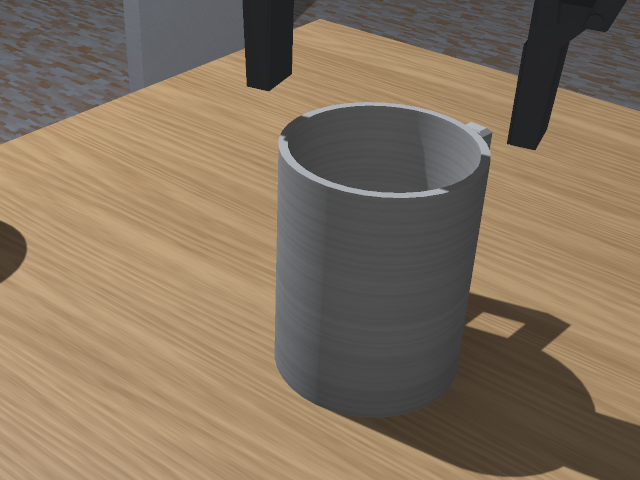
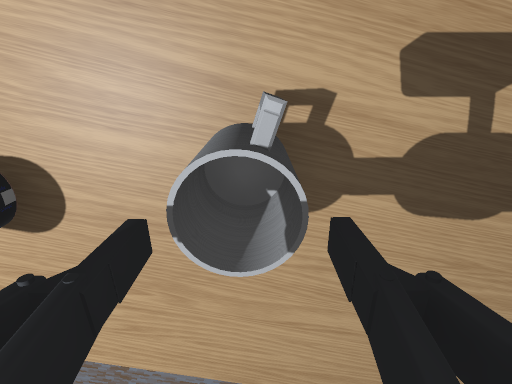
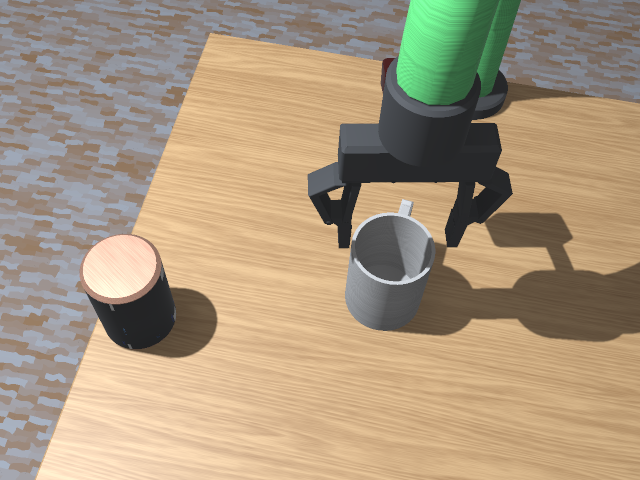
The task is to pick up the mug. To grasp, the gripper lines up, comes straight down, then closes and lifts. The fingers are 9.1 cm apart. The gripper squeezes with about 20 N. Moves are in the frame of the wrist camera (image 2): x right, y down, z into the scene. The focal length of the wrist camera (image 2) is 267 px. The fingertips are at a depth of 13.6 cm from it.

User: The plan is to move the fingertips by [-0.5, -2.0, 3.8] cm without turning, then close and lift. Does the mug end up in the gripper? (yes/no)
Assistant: yes

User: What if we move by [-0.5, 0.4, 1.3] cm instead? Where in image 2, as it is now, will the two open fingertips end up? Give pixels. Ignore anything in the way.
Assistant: [149, 239] and [313, 238]

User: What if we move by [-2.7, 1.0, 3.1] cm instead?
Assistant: [126, 244] and [272, 242]

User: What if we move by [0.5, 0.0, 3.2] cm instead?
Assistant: [178, 227] and [322, 226]

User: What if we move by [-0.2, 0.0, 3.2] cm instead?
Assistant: [166, 227] and [311, 226]
